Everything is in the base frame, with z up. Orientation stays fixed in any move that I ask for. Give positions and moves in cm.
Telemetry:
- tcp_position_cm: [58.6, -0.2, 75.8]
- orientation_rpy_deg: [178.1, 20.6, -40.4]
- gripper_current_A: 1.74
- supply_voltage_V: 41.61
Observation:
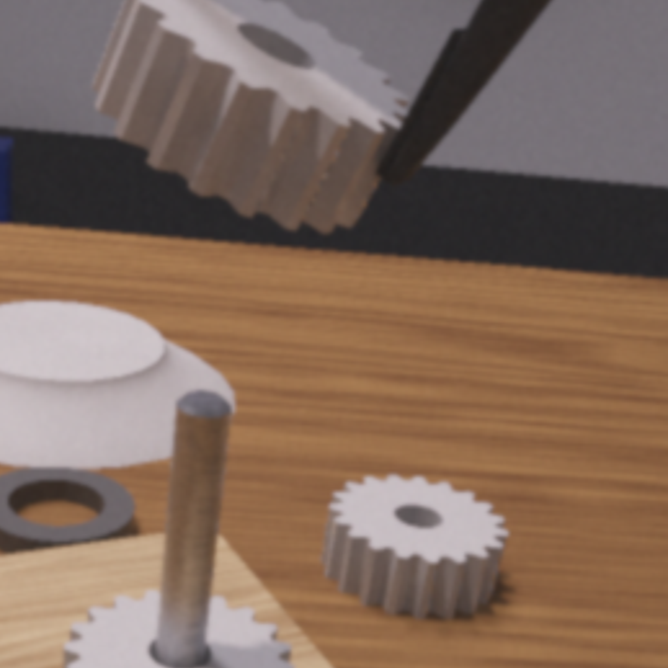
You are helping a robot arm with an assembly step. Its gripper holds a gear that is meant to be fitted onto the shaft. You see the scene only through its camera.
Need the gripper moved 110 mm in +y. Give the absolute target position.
[58.6, 10.8, 75.8]
